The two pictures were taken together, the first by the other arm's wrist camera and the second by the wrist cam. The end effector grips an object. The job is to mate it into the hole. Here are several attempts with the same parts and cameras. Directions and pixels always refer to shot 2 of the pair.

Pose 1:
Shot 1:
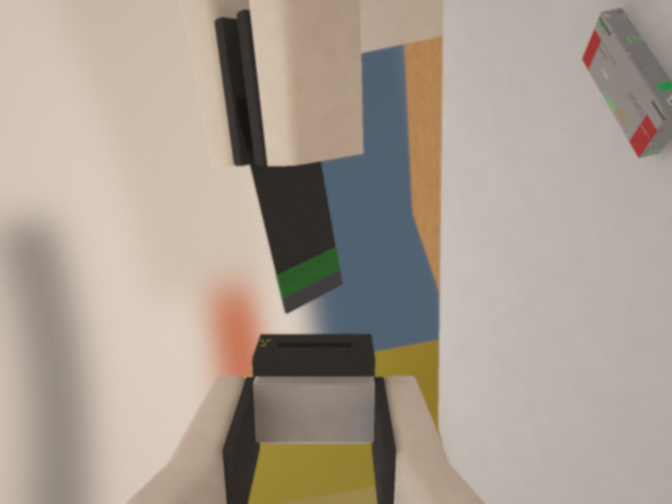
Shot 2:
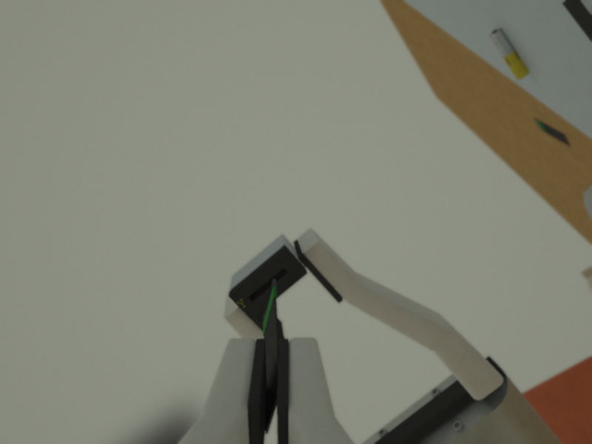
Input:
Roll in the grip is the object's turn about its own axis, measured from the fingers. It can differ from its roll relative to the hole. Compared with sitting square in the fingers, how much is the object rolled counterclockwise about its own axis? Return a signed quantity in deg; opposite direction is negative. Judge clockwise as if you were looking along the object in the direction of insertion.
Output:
-14

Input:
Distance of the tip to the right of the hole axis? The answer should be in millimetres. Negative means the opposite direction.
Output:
0.2

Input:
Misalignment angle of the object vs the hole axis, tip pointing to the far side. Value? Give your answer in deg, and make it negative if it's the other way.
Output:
-14
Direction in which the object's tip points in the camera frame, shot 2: [-0.08, -0.45, 0.89]
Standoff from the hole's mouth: 11.8 mm

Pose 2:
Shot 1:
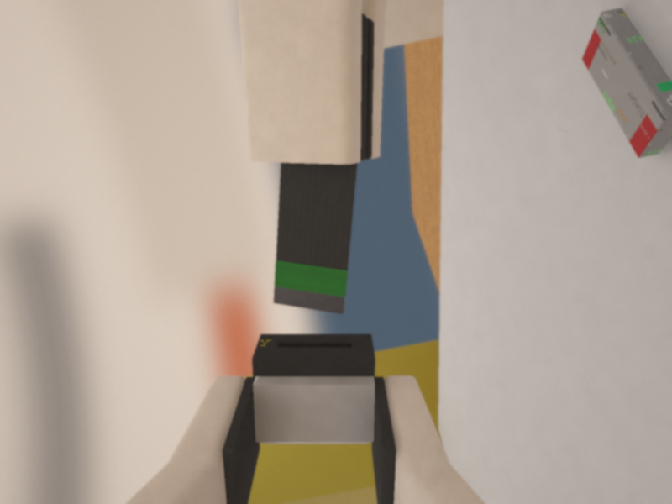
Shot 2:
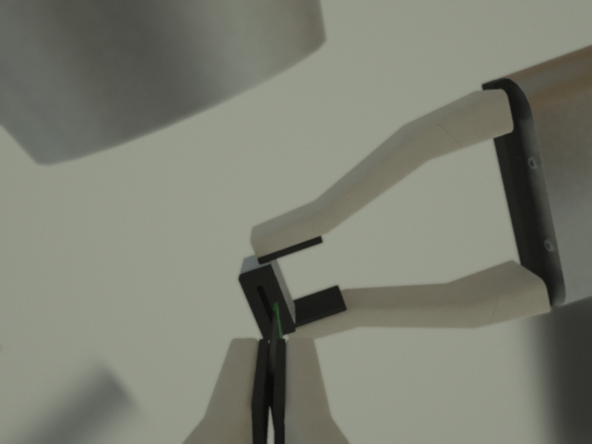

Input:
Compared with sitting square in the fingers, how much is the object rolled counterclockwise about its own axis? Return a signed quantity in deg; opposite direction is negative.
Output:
7

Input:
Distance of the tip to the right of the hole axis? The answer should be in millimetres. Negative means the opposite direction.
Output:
4.7

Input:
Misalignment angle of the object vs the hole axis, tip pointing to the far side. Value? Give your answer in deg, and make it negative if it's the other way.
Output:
4
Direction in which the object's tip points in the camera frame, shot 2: [0.01, -0.20, 0.98]
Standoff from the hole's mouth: 11.0 mm
